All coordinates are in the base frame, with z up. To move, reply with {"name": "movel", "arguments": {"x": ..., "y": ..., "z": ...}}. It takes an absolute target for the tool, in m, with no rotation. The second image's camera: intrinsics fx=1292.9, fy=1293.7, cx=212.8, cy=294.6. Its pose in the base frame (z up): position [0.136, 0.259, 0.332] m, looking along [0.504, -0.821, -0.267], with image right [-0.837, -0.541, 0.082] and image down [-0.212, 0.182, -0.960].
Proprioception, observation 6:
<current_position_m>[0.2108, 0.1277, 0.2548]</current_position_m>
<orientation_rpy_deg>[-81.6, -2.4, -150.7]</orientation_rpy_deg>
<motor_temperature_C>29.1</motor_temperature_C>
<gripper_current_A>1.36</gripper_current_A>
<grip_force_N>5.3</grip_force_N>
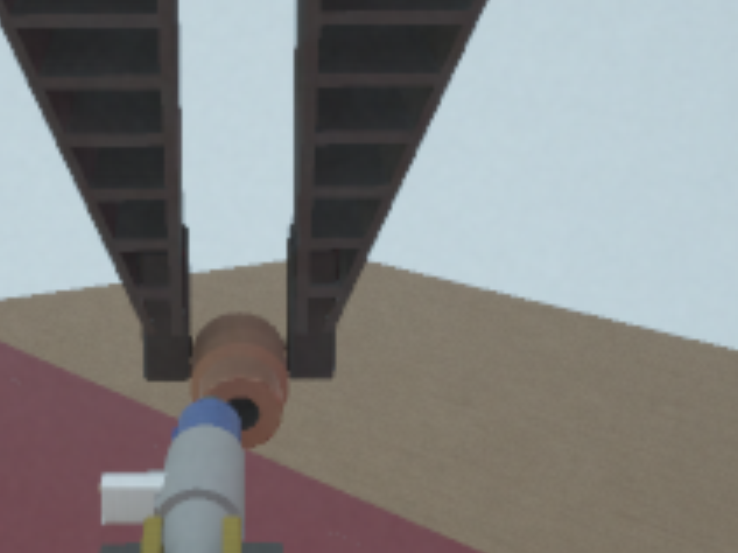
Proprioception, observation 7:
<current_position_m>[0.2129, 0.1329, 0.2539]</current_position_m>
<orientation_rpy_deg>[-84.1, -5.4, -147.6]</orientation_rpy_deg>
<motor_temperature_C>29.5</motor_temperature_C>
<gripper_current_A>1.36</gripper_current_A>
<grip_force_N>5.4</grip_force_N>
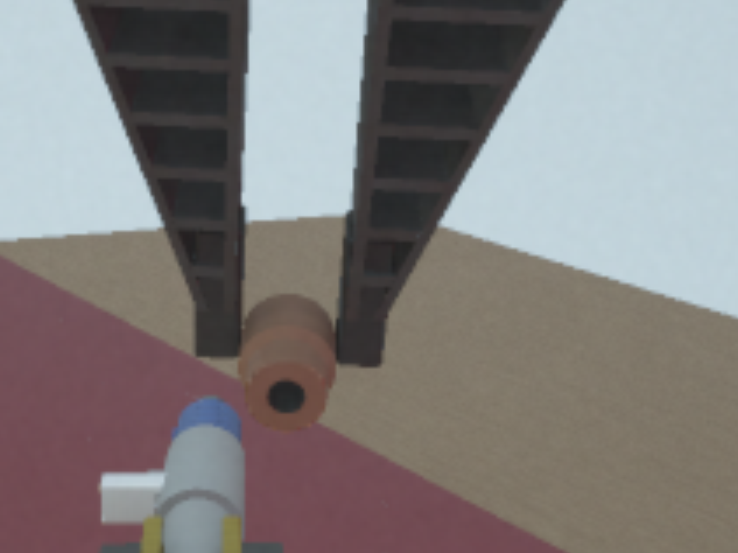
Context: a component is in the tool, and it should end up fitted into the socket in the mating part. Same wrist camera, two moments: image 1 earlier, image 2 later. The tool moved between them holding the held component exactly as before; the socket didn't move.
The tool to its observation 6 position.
{"name": "movel", "arguments": {"x": 0.2108, "y": 0.1277, "z": 0.2548}}

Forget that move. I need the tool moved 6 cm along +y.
{"name": "movel", "arguments": {"x": 0.2129, "y": 0.1929, "z": 0.2539}}
